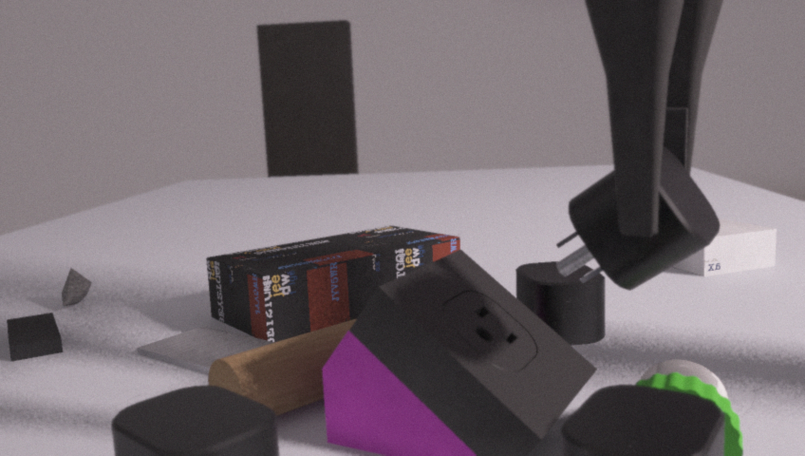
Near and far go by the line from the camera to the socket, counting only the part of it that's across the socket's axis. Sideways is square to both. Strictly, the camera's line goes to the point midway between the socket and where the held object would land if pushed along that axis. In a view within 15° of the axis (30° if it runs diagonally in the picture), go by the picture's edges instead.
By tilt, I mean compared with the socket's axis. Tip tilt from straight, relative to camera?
3.0° away from the camera.
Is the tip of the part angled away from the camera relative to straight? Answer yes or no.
yes
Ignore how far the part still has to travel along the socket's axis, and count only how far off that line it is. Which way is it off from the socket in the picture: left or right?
Right
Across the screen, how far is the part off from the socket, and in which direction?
6 mm to the right
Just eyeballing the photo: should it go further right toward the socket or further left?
It should go further left.
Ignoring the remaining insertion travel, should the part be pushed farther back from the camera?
Yes.
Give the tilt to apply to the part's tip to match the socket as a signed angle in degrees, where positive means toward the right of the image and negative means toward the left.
+16.6°
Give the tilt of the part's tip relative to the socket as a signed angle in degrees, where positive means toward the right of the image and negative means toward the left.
-16.6°
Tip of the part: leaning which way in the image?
Left
